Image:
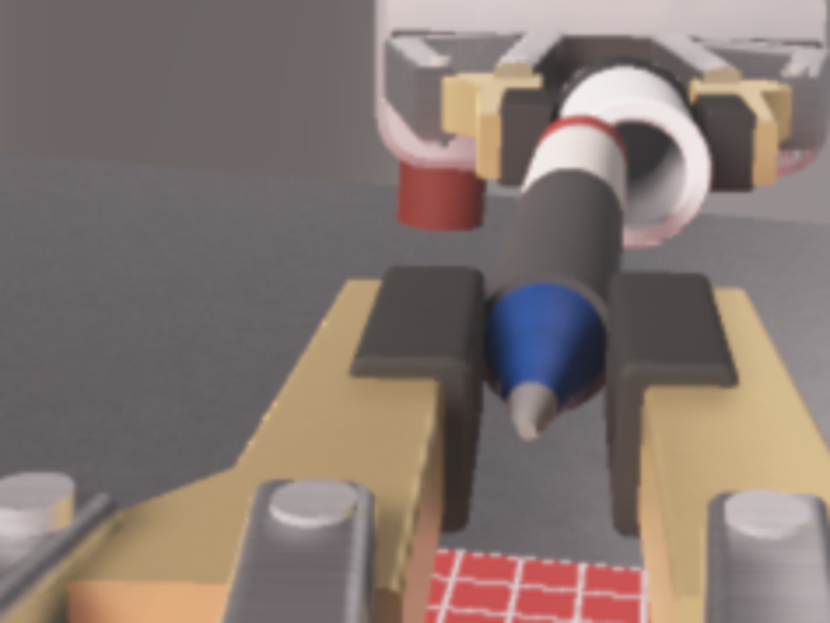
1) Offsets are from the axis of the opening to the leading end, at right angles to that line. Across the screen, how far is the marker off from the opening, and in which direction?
8 mm to the left

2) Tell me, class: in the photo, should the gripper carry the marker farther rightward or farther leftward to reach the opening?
It should carry it farther rightward.

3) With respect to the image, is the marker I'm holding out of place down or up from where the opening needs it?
up

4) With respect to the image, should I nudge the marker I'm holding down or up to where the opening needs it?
down

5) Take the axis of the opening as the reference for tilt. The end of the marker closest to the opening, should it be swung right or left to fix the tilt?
It should be swung left.

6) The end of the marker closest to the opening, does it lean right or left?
It leans right.

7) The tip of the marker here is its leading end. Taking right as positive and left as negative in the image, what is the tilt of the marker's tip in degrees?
3°
